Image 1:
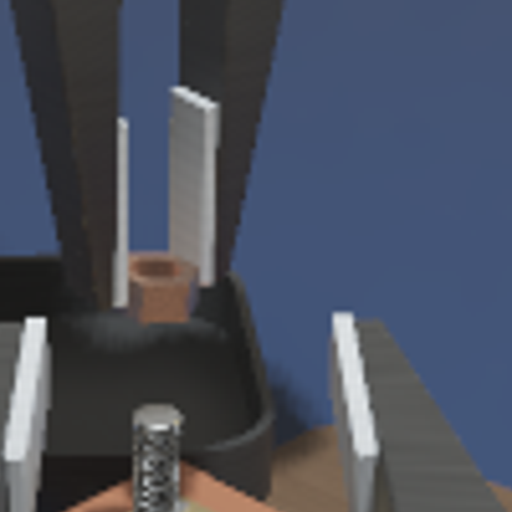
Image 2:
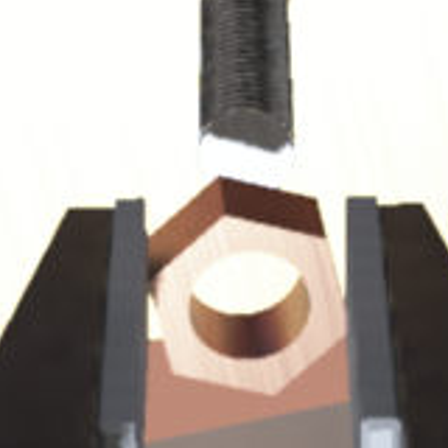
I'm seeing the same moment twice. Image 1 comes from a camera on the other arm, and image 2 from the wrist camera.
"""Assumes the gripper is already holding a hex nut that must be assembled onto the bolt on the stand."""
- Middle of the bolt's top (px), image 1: x=157, y=414
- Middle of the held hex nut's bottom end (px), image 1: x=152, y=307
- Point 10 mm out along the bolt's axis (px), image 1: x=157, y=361
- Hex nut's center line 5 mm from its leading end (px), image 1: x=155, y=279
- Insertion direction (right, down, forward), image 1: [-0.02, 0.91, 0.41]
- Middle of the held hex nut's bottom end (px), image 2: x=242, y=260
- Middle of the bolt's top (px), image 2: x=245, y=155
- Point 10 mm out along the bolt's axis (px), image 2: x=246, y=215
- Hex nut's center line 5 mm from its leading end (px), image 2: x=247, y=294
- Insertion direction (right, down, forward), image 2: [-0.01, -0.42, 0.91]
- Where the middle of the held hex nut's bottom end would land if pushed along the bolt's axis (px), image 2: x=241, y=142
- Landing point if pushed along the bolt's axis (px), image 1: x=151, y=412
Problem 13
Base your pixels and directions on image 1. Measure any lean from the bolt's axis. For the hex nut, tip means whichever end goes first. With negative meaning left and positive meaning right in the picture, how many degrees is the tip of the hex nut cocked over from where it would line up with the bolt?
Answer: -4°
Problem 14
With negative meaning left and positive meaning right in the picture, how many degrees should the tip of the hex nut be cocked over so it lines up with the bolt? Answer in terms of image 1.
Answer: 4°
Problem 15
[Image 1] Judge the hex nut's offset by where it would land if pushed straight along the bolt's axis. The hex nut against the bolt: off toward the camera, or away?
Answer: away
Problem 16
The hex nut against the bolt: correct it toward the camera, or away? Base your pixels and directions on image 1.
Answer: toward the camera
